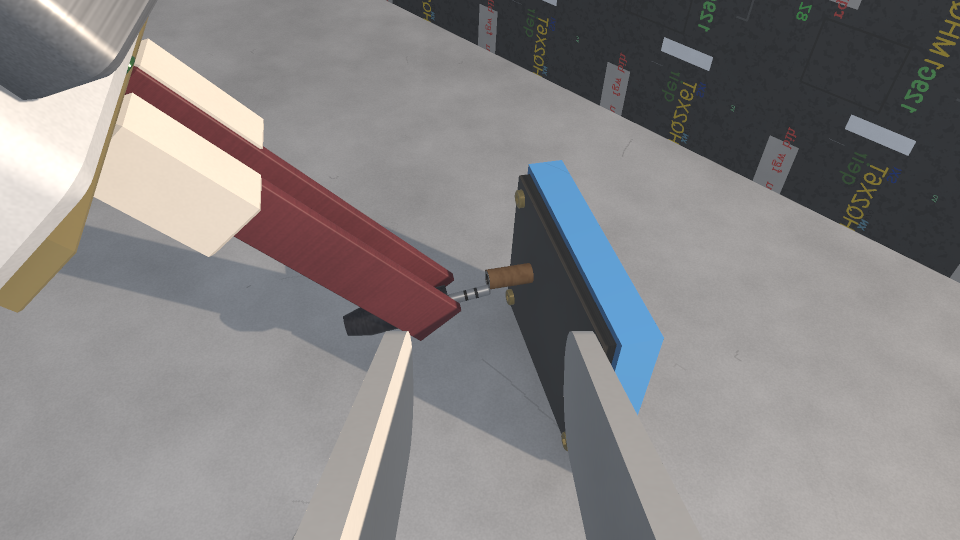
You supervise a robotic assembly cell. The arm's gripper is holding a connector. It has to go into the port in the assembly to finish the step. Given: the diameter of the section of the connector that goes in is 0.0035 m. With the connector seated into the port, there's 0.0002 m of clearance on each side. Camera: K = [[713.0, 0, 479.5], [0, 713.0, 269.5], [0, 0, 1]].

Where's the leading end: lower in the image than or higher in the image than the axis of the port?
Lower
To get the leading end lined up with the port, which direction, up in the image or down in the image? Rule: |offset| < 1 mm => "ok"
Up
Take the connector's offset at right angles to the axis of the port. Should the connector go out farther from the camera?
Yes
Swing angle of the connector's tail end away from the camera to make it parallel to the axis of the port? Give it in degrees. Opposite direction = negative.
-6.8
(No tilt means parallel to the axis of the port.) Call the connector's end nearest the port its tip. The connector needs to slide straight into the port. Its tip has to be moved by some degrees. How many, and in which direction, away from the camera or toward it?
6.8 degrees, away from the camera.
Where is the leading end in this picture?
(489, 289)
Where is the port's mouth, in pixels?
(487, 279)
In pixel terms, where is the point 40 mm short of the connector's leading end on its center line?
(370, 319)
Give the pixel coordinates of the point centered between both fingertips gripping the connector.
(438, 307)
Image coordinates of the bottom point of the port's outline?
(488, 285)
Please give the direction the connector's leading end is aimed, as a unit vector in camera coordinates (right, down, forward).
[0.97, -0.24, 0.09]
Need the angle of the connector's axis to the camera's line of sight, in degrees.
84.3°
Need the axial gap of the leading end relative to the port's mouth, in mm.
0 mm
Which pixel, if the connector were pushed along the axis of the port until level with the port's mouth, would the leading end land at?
(490, 289)
